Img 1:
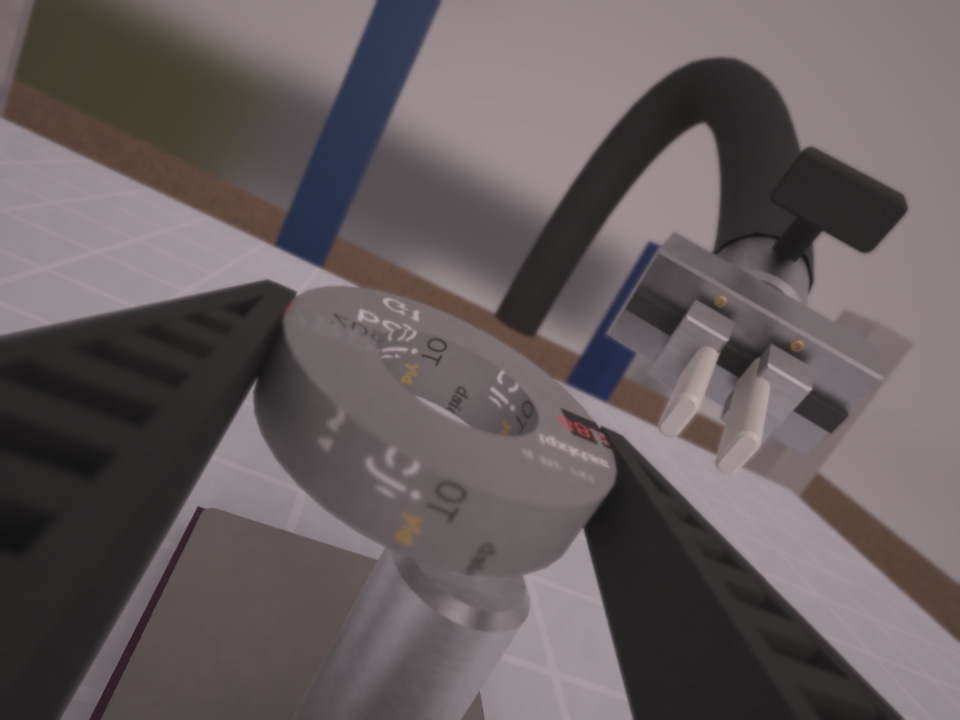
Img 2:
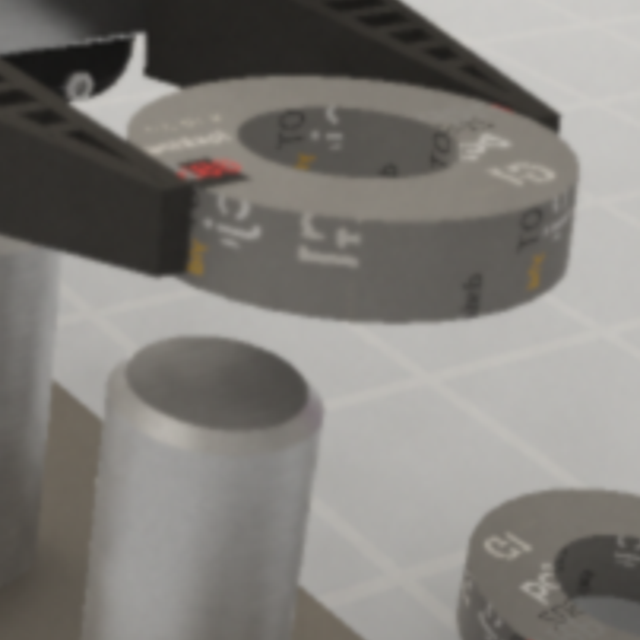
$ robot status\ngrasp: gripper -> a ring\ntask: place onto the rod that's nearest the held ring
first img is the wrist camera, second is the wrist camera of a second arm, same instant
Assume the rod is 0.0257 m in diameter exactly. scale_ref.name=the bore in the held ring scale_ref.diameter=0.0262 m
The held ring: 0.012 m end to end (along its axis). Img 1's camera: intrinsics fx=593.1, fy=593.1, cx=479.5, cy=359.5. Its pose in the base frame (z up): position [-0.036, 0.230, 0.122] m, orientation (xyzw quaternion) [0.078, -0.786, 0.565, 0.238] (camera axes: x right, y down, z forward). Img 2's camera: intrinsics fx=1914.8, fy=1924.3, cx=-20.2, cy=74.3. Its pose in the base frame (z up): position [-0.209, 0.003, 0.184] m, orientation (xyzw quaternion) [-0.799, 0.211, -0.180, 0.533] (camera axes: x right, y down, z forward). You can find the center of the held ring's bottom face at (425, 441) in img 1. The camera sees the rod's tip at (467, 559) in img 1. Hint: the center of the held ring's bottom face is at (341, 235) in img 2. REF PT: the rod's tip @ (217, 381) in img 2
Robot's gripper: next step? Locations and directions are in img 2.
Swing the ring's upper end 3.2 degrees right and 4.4 degrees closer to the camera, pivoting on its lower end. Move the ring 12.1 mm left and 9.8 mm closer to the camera. Then slide it straight on.
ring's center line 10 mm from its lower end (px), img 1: (455, 388)
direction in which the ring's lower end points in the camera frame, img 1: [-0.46, 0.82, 0.34]
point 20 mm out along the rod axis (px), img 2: (235, 228)
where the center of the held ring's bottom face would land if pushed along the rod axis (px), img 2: (323, 356)
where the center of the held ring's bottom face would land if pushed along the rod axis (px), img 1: (380, 525)
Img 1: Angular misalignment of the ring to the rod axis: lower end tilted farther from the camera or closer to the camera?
farther
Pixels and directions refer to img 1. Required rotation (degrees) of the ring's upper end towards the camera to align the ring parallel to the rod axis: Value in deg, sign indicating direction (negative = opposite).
-5.3
